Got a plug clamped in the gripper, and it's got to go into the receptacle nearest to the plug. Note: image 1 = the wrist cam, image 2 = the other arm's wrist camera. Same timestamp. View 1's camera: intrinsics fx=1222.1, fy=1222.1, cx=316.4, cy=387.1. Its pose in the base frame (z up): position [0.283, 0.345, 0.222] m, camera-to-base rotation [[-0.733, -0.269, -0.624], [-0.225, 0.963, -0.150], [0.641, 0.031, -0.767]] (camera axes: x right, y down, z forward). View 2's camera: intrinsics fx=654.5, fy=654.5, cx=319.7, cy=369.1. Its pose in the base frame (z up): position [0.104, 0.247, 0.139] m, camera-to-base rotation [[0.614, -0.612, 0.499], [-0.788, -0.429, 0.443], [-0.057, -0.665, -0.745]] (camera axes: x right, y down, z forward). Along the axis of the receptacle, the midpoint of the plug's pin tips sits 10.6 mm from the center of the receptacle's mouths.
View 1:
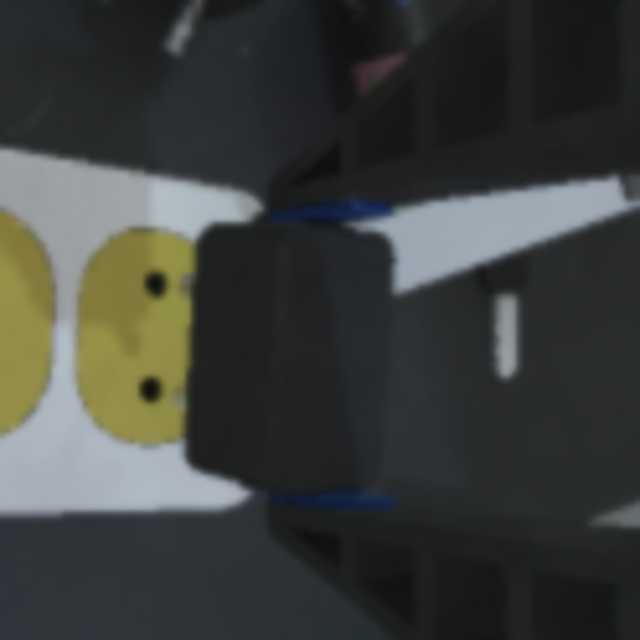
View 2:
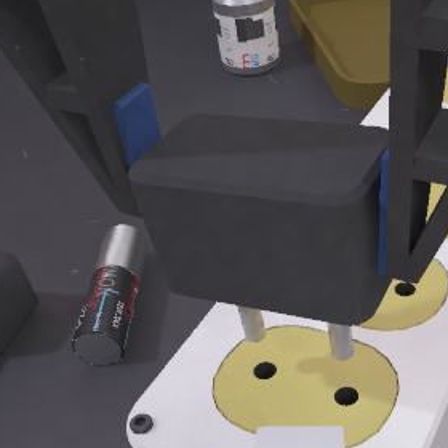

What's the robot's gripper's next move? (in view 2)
Swing the plug's back end 3° right and 3° to the near side, pivoting on its tip. Roll it 2° clockwise, as seen from its back end. Move the plug 1 mm to the near side. Then push it straight in.
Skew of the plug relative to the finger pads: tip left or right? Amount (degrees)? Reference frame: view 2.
right, 6°
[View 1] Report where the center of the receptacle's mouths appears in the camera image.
(153, 337)
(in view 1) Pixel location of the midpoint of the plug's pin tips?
(184, 341)
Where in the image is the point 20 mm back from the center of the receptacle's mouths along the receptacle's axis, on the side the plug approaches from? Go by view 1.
(218, 336)
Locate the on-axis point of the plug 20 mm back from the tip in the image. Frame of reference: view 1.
(251, 350)
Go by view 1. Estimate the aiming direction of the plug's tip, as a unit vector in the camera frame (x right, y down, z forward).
[-0.62, -0.11, 0.78]
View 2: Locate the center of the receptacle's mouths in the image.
(304, 383)
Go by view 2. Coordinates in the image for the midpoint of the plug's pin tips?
(298, 345)
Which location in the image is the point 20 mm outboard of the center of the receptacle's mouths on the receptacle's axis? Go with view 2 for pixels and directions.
(296, 313)
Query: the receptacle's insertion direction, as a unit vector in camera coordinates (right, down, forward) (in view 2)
[0.06, 0.66, 0.75]
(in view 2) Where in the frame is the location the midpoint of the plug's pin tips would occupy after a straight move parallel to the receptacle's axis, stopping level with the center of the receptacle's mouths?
(302, 380)
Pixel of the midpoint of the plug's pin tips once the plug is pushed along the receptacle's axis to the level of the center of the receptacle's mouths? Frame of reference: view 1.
(150, 340)
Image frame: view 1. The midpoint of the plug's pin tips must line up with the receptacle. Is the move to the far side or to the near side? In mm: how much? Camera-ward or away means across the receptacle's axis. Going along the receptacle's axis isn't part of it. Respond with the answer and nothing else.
far side, 1 mm
